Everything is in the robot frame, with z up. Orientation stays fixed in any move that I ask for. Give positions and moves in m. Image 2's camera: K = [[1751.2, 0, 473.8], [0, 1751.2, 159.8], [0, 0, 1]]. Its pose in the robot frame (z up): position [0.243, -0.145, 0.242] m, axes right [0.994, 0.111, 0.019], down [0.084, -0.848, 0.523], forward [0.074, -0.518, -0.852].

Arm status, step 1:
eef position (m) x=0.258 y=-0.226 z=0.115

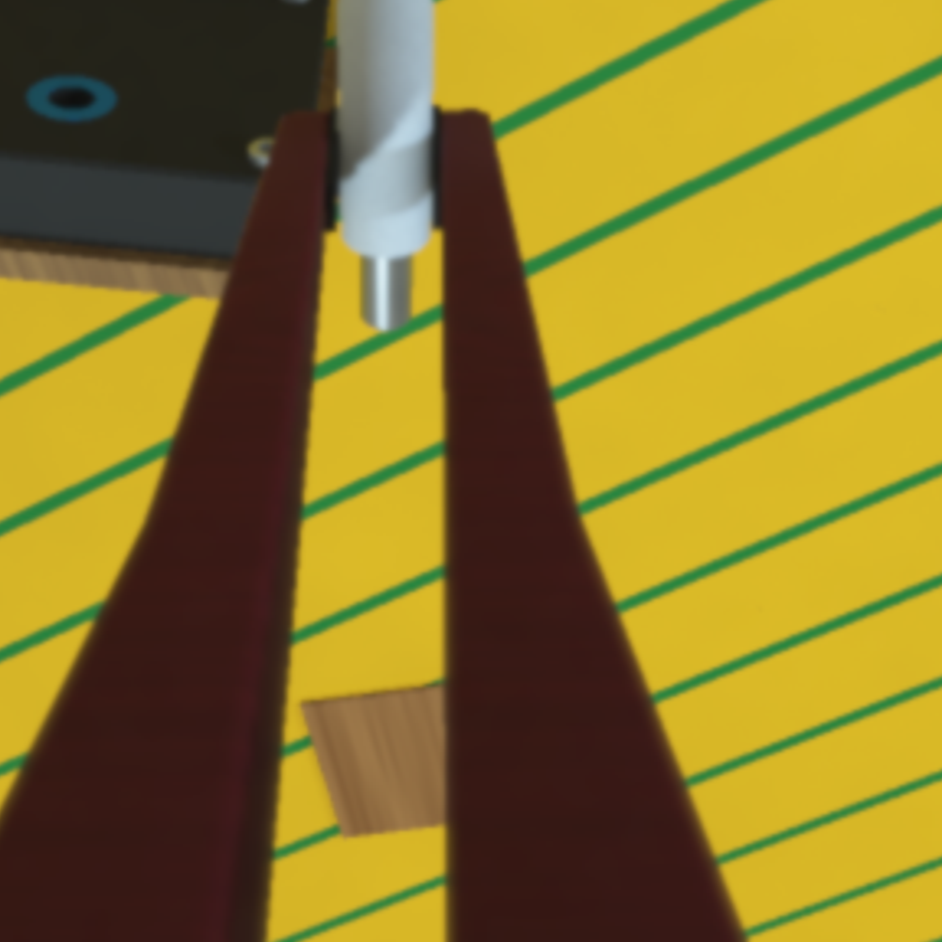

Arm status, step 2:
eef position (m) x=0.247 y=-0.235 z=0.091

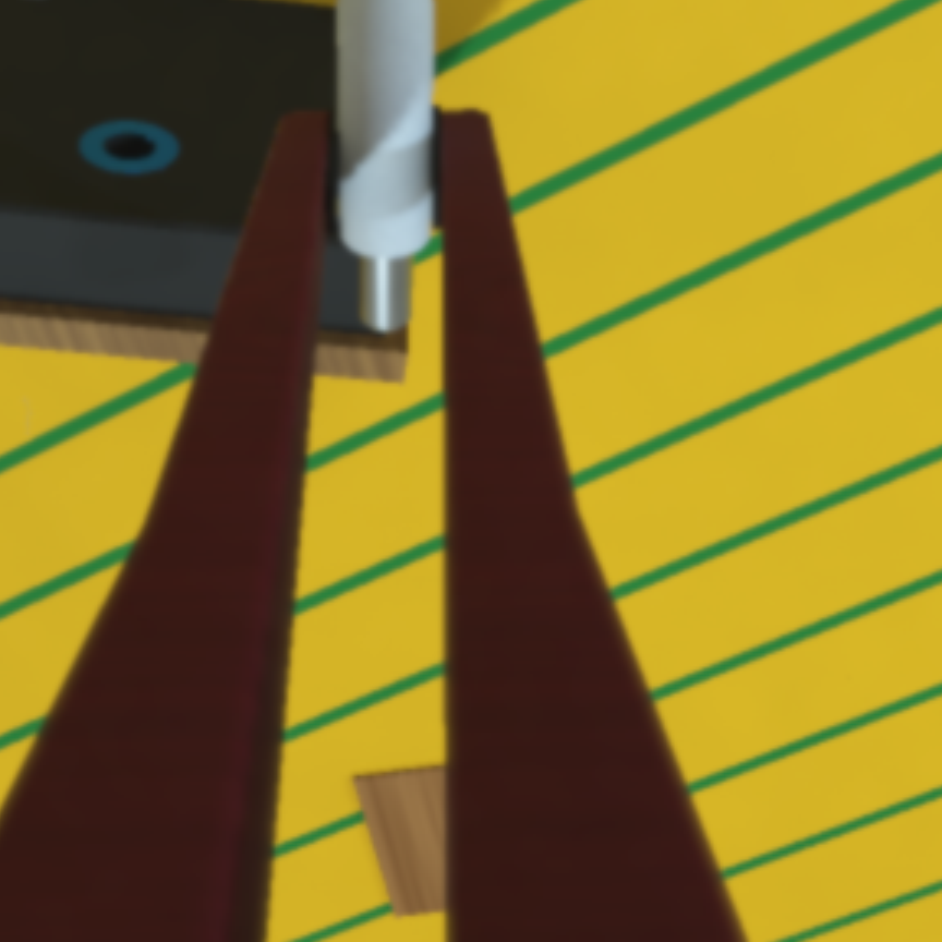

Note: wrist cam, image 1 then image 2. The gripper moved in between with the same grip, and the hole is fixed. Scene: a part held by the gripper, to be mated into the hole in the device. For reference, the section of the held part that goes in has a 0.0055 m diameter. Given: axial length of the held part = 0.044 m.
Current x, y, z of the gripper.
x=0.247 y=-0.235 z=0.091
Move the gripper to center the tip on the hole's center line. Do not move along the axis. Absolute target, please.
x=0.216 y=-0.234 z=0.062
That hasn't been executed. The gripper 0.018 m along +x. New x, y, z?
x=0.265 y=-0.235 z=0.091
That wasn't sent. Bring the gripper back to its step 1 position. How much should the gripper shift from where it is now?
x=0.011 y=0.009 z=0.024
